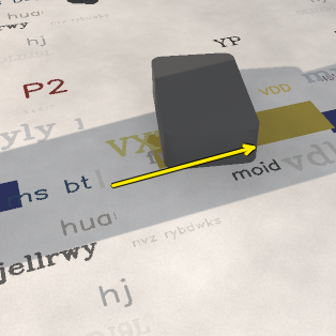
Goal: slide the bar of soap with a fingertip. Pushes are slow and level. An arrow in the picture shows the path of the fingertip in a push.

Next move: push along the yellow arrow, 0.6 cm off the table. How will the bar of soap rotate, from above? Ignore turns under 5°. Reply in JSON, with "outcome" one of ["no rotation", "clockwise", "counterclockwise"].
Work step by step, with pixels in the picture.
The push goes from (112, 185) to (253, 147).
In the picture, it goes mostly right.
The center of mass is at (201, 106). Projected to the push's height, it's at (201, 113).
The push's line passes below the center of mass.
Pushing right, below the center of mass, turns it counterclockwise.
Answer: {"outcome": "counterclockwise"}
